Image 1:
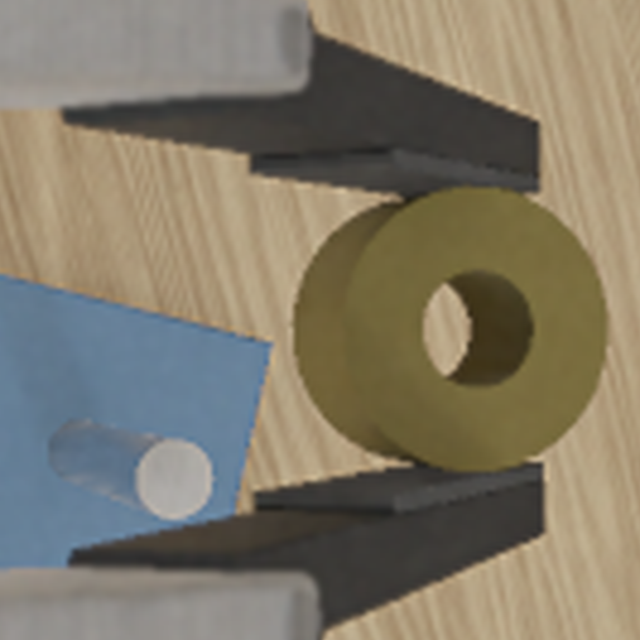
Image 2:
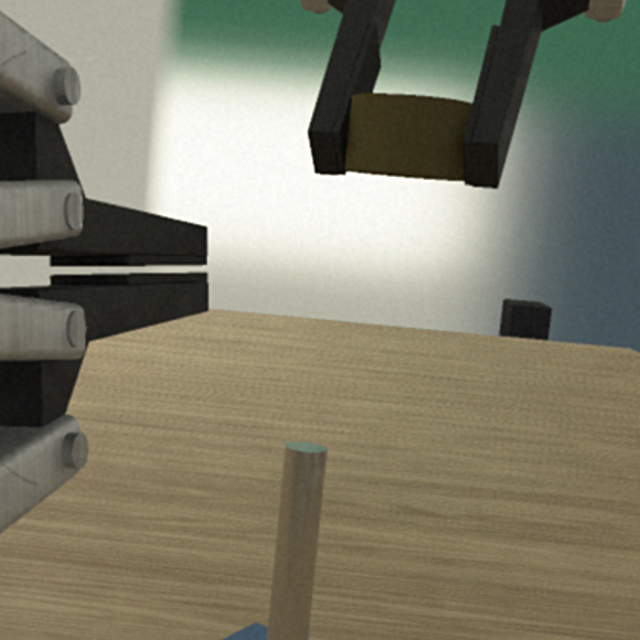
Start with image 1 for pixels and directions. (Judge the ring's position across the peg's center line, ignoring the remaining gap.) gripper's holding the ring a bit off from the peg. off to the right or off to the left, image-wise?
to the right
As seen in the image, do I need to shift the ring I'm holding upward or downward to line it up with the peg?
downward
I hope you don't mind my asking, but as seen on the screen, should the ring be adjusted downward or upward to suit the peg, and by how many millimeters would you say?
Downward, 18.2 mm
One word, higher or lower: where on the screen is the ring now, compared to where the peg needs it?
higher
